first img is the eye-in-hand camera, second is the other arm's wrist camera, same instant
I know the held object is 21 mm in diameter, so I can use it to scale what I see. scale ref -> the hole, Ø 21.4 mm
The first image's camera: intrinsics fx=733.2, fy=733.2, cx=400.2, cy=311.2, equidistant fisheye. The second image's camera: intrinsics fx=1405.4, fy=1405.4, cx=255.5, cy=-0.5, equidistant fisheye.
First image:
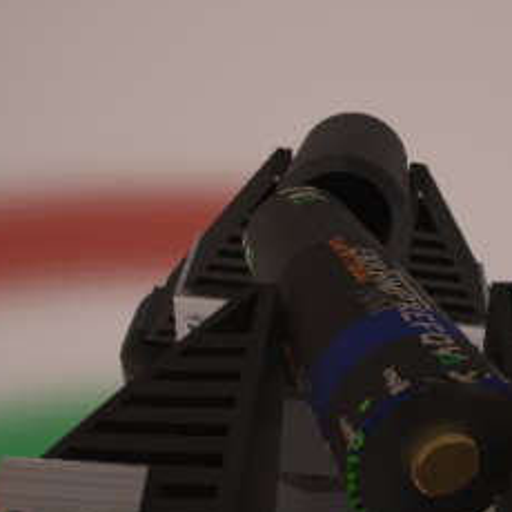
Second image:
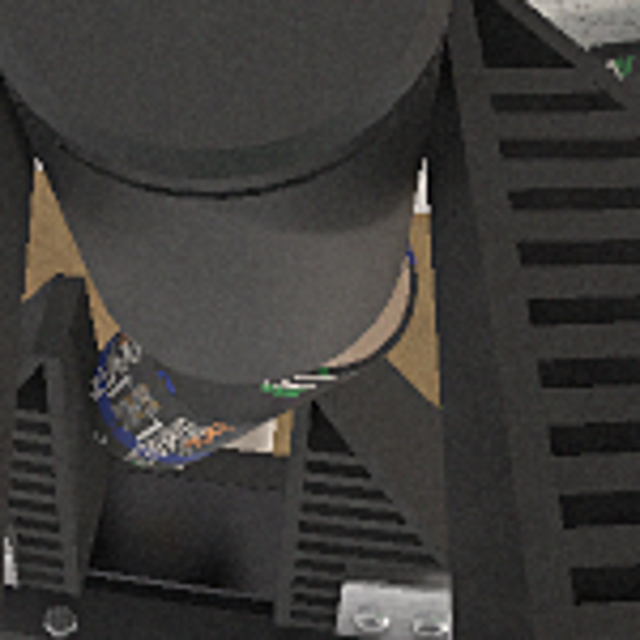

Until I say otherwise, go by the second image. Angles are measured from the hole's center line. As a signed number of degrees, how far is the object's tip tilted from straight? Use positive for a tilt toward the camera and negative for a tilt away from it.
+3.8°
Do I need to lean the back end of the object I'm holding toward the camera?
Yes.
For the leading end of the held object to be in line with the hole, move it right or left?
left
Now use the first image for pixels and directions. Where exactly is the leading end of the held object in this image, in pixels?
[299, 241]
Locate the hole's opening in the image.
[339, 224]
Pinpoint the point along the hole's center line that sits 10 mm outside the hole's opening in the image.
[335, 241]
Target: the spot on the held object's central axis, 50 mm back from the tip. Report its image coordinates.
[383, 370]
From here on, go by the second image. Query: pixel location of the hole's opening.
[245, 229]
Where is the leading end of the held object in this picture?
[319, 271]
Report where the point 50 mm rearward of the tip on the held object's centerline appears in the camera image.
[191, 371]
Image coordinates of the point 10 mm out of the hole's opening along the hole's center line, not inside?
[250, 266]
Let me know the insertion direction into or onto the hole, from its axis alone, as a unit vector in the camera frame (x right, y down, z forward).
[-0.03, -0.50, -0.87]
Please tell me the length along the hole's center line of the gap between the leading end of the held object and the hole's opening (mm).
12.3 mm
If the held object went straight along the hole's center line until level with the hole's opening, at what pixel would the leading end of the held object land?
[320, 226]
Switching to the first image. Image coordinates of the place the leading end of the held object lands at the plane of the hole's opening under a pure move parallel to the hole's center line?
[307, 219]
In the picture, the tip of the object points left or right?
left
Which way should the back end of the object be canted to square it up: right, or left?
It should be canted left.
